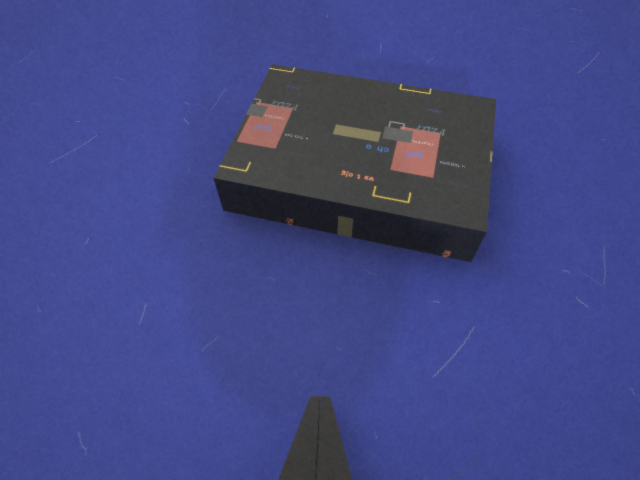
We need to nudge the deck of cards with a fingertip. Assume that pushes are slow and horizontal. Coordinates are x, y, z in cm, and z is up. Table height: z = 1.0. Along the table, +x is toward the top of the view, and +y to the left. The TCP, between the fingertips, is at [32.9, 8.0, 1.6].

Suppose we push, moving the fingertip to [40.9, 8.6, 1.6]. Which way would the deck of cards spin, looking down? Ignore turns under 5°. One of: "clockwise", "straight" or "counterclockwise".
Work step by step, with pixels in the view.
The push goes from [320, 401] to [303, 179].
In the view, it goes mostly up.
The center of mass is at [362, 153]. Projected to the push's height, it's at [361, 159].
The push's line passes left of the center of mass.
Pushing up, left of the center of mass, turns it clockwise.
Answer: clockwise

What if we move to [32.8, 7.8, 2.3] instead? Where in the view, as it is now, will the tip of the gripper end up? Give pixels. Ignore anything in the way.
[325, 397]
